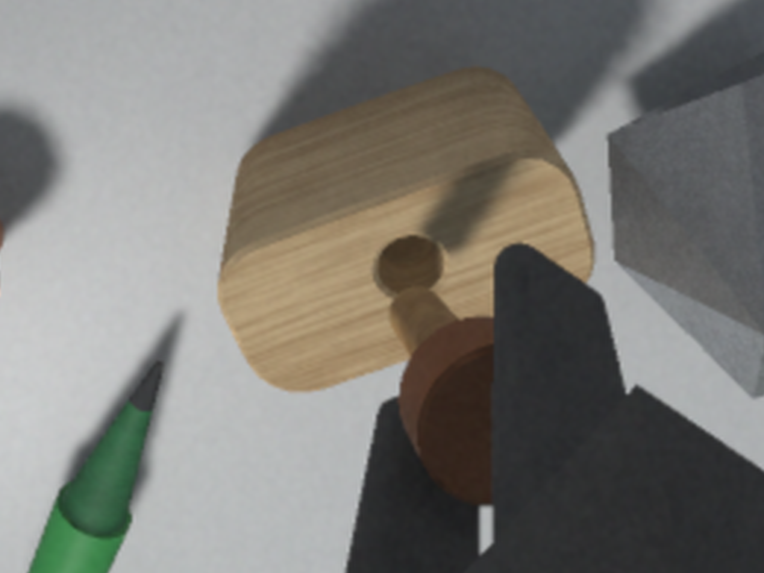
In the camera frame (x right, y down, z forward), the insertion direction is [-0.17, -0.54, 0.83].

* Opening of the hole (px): x=411, y=268
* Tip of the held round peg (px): x=416, y=313
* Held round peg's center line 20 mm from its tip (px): x=454, y=363
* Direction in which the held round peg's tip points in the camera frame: [-0.26, -0.28, 0.92]
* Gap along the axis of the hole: 8.5 mm
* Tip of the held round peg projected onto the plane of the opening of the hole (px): x=409, y=279
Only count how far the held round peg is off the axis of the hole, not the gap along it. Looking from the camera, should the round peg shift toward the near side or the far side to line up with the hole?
Near side
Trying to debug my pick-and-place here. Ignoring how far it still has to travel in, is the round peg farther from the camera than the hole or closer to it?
Farther
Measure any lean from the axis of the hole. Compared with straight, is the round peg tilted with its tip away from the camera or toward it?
It's tilted with its tip away from the camera.
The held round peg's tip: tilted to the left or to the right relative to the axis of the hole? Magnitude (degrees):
Left, 7.7°
